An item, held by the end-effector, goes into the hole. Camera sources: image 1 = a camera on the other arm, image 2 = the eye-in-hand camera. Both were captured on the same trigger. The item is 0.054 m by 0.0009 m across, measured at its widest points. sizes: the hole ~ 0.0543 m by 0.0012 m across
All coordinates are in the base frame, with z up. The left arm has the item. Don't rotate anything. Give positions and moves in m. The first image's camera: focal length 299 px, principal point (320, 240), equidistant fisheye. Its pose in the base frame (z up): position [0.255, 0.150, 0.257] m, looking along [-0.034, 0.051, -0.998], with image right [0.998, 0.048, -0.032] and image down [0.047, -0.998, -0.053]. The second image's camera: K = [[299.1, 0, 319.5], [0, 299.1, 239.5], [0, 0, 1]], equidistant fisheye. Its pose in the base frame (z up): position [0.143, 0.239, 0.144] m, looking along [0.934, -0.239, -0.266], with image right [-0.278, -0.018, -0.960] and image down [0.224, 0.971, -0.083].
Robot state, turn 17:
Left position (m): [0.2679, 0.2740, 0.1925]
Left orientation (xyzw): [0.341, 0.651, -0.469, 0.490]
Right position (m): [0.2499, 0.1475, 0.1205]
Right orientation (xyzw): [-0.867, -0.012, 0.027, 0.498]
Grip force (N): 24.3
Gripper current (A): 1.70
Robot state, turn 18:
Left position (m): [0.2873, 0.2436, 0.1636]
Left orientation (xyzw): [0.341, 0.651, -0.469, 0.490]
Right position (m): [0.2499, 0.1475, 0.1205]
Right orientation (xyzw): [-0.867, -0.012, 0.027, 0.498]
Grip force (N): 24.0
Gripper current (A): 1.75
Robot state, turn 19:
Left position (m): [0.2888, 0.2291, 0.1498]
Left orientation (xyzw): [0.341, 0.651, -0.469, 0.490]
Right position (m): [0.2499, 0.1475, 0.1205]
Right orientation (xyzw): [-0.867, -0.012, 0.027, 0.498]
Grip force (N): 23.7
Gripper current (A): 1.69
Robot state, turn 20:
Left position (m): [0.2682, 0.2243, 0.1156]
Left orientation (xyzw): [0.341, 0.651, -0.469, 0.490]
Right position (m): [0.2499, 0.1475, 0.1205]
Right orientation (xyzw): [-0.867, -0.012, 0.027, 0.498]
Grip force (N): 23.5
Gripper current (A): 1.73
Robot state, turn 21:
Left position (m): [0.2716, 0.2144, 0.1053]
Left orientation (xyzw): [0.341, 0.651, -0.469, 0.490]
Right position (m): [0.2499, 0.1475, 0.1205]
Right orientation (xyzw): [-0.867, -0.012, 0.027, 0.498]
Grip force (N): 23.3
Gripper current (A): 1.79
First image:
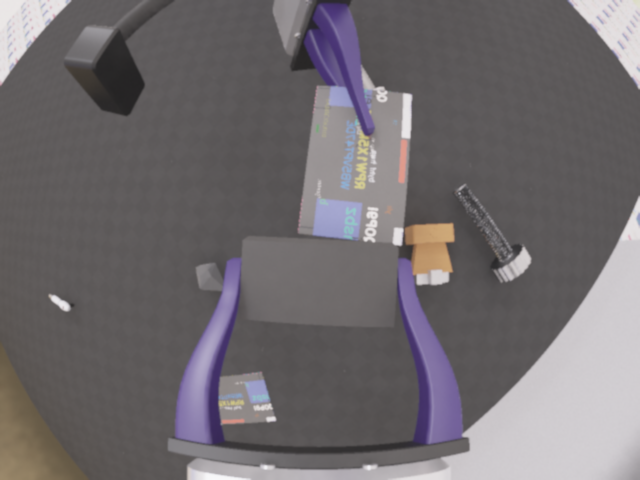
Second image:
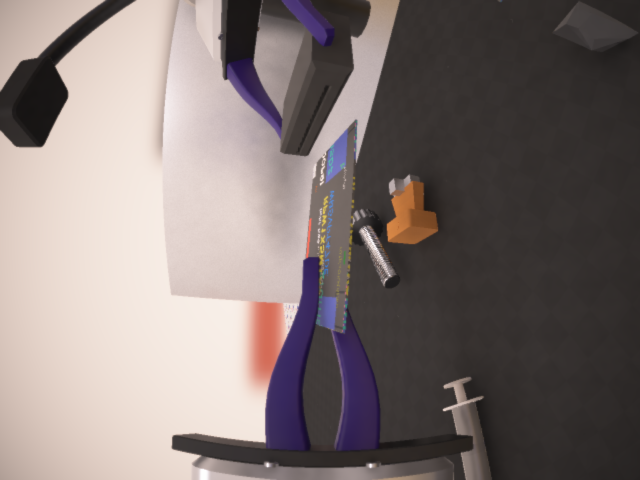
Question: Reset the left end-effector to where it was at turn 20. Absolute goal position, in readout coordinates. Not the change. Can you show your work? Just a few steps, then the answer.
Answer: Now at [0.2716, 0.2144, 0.1053]
Move by [-0.0034, 0.0099, 0.0103]
x: 0.2716 - 0.0034 = 0.2682
y: 0.2144 + 0.0099 = 0.2243
z: 0.1053 + 0.0103 = 0.1156
Answer: [0.2682, 0.2243, 0.1156]
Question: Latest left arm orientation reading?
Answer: [0.341, 0.651, -0.469, 0.490]
